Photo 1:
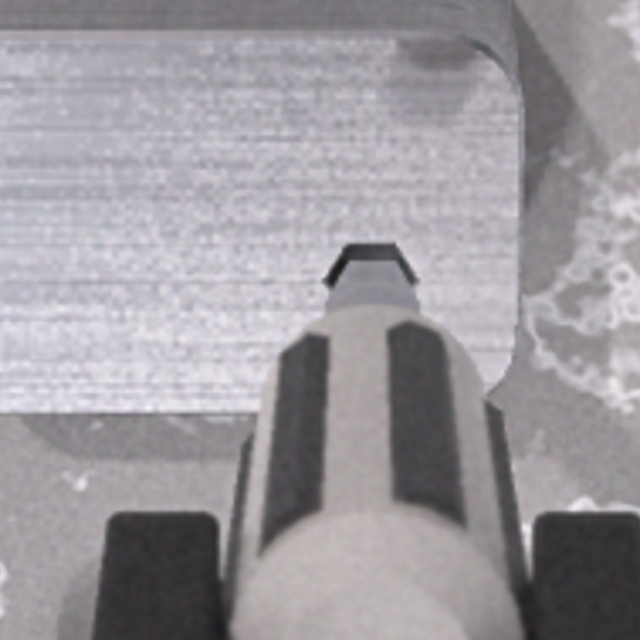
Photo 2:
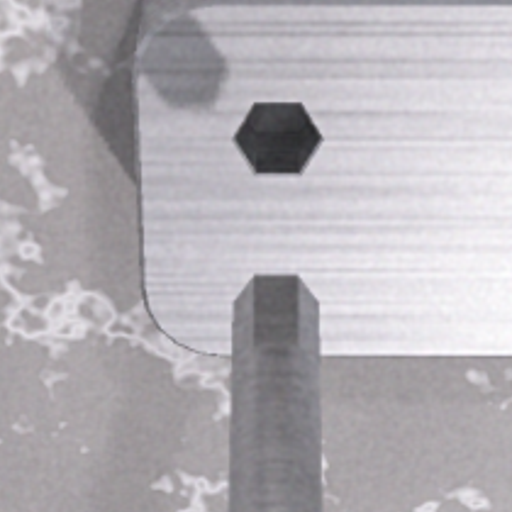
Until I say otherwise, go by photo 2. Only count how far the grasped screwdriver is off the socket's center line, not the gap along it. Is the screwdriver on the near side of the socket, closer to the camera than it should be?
No
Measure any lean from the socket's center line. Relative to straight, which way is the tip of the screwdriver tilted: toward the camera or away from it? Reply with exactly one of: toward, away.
toward
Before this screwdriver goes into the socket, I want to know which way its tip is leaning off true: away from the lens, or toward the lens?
Toward the lens
